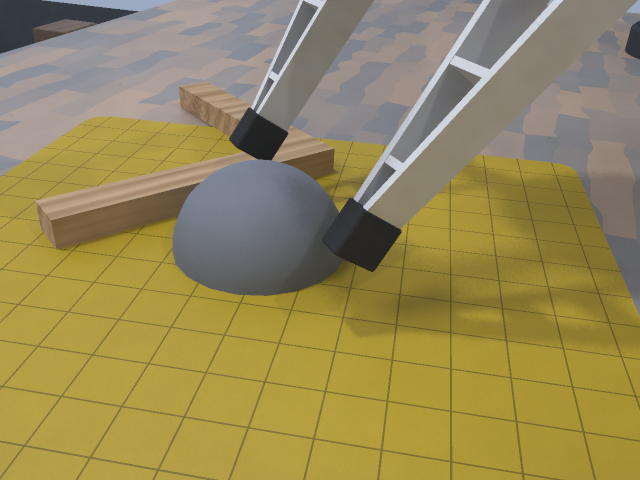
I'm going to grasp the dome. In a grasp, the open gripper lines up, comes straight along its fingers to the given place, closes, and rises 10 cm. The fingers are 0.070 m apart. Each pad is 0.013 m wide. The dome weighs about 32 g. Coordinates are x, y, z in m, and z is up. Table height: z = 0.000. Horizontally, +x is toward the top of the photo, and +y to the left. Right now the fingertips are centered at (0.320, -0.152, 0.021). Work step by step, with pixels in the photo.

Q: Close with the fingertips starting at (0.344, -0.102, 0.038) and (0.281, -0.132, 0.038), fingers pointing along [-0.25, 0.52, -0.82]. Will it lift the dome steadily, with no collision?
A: Open fingertips: (147, 116) and (208, 203)
Their height above the table: 0.038 m
Way in: clear.
Between the pads: nothing. They close 0.012 m to the side of it.
Answer: No.
